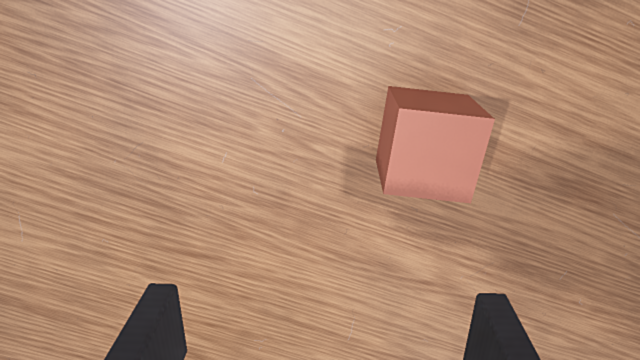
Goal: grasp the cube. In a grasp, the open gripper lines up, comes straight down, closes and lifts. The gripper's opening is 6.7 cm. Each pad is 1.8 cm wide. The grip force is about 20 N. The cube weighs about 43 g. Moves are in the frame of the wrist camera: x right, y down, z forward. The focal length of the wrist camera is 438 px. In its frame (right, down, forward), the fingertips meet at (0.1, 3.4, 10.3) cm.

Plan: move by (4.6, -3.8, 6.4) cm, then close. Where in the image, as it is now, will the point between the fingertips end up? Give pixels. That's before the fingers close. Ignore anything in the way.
(444, 167)

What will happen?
The fingers miss it, and close on air.
